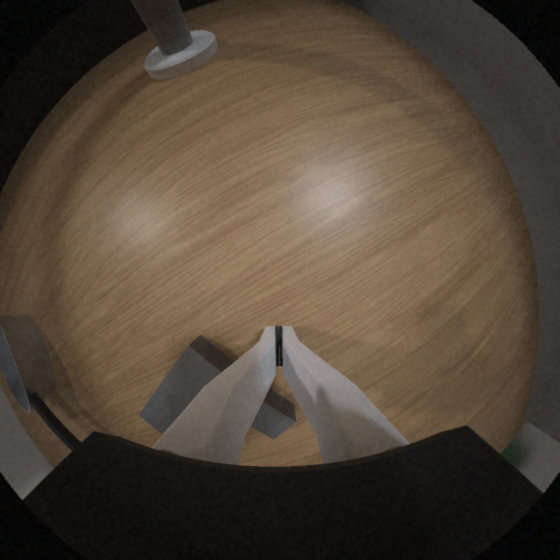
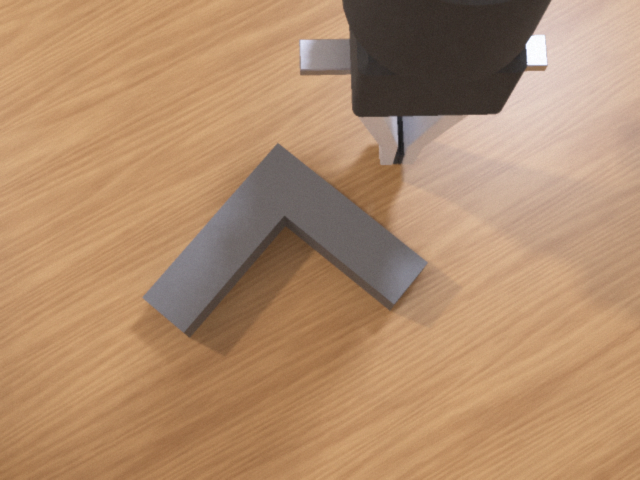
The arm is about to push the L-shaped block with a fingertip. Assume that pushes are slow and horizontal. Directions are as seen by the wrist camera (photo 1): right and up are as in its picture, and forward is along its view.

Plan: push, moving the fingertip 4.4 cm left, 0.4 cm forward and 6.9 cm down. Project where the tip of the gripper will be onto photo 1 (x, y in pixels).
[223, 416]

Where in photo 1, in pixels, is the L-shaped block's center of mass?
[205, 395]

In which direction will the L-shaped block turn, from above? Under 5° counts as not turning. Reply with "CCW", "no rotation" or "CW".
CW

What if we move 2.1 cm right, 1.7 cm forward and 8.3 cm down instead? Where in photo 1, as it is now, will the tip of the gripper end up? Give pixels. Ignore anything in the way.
[303, 423]
